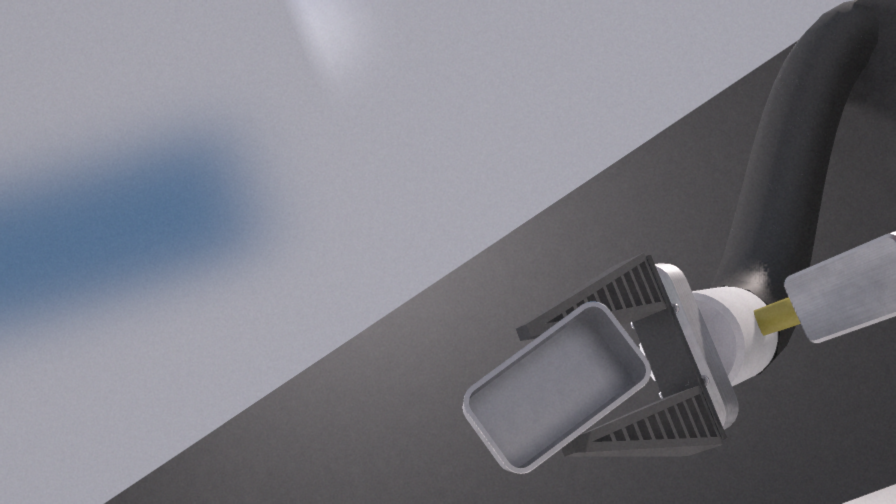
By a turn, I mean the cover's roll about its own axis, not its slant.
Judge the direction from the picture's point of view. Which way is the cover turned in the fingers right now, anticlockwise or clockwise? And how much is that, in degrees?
16 degrees anticlockwise
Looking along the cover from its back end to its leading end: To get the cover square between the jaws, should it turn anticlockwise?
yes
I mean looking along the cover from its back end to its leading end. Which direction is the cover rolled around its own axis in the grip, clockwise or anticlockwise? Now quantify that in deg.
16 degrees clockwise
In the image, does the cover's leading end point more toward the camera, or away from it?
toward
